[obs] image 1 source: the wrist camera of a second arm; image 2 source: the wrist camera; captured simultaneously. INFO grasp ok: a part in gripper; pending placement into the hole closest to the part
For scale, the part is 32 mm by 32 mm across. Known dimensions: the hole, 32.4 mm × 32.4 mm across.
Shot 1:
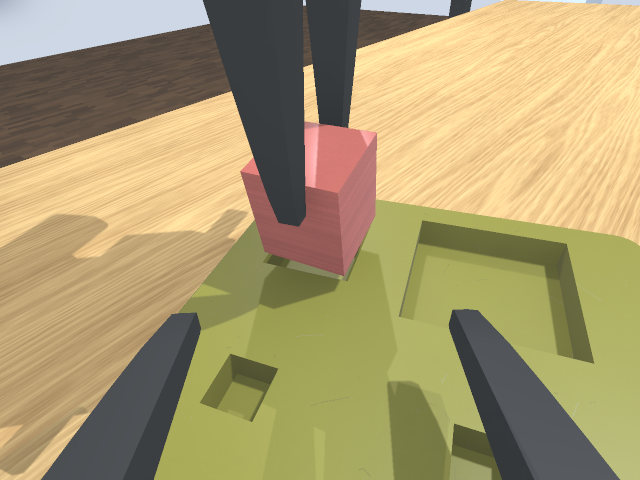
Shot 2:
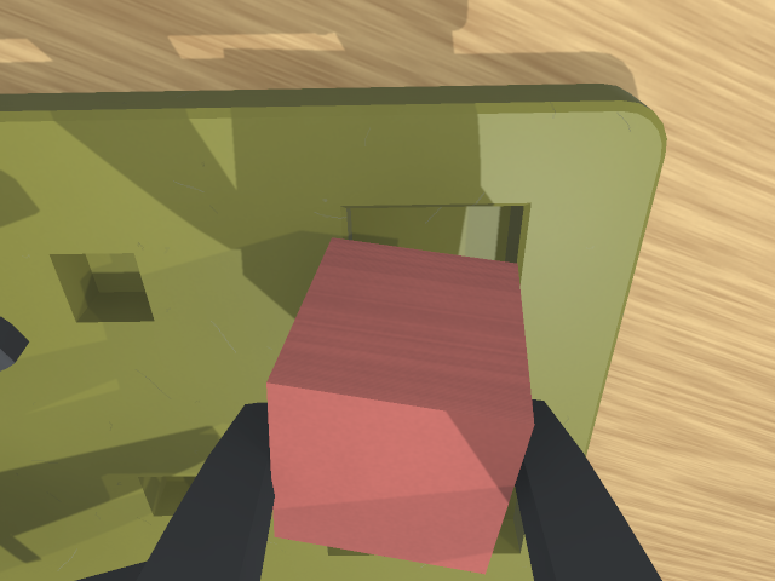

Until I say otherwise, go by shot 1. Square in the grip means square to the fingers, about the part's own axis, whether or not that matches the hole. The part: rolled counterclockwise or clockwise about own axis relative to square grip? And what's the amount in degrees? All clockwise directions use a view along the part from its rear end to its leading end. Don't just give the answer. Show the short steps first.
Across its leading end, its midline runs from [285, 223] to [360, 244]
Square in the fingers, that would run from [283, 226] to [362, 240]
So it's rolled about 6° clockwise
Final answer: Clockwise, 6°
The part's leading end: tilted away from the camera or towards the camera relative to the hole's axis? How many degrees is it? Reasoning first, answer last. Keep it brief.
If it were straight, the part would be seen about 52° from end-on
It's seen about 45° from end-on
Its rear end leans 52 - 45 = 7° towards the camera, so its leading end points away from the camera
Final answer: Away, 7°
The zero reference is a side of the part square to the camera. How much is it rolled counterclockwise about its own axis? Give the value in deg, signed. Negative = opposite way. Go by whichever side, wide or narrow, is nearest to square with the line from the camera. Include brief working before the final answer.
Across its leading end, its midline runs from [285, 223] to [360, 244]
Square to the camera, that would run from [280, 238] to [363, 228]
So it's rolled about 30° clockwise
Final answer: -30
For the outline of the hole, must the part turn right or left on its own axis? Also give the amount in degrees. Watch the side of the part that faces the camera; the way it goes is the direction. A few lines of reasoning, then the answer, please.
Across its leading end, its midline runs from [285, 223] to [360, 244]
Matched to the hole, that would run from [283, 226] to [362, 240]
So it's rolled about 6° left
Final answer: Right, 6°
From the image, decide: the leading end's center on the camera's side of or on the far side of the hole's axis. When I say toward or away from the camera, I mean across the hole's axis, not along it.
Camera's side
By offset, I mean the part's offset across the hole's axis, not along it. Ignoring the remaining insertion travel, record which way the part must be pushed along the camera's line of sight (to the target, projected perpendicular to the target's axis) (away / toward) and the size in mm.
Away, 4.9 mm
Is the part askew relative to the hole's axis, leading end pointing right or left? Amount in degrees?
Right, 3°
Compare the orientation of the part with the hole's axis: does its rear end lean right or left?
Left
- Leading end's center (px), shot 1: [321, 233]
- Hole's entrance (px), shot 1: [319, 243]
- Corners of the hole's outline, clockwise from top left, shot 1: [297, 214], [367, 227], [345, 278], [265, 261]
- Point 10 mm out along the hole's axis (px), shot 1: [317, 223]
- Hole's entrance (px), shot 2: [433, 284]
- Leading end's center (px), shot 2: [413, 324]
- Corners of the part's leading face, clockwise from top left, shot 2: [331, 237], [517, 263], [484, 398], [327, 374]
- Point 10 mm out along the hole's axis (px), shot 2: [436, 314]
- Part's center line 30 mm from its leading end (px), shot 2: [393, 449]
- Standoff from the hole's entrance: 9.0 mm
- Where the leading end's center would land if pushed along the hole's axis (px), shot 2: [412, 297]
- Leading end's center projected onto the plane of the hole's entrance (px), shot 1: [322, 251]
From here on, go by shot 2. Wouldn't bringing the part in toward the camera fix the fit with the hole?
Yes
